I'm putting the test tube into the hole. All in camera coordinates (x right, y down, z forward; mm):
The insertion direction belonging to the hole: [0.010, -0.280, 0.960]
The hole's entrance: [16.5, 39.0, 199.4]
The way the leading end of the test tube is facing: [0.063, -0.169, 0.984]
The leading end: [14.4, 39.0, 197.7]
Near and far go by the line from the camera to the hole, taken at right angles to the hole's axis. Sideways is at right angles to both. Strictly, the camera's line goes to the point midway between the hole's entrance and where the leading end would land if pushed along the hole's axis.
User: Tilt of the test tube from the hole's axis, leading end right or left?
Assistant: Right
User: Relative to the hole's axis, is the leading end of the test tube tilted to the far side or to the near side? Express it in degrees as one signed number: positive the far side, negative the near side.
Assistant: 7
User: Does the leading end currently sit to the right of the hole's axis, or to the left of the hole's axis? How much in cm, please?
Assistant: 0.20 cm left
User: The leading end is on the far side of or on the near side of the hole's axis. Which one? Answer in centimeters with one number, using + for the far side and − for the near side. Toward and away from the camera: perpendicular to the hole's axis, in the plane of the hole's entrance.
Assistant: -0.08
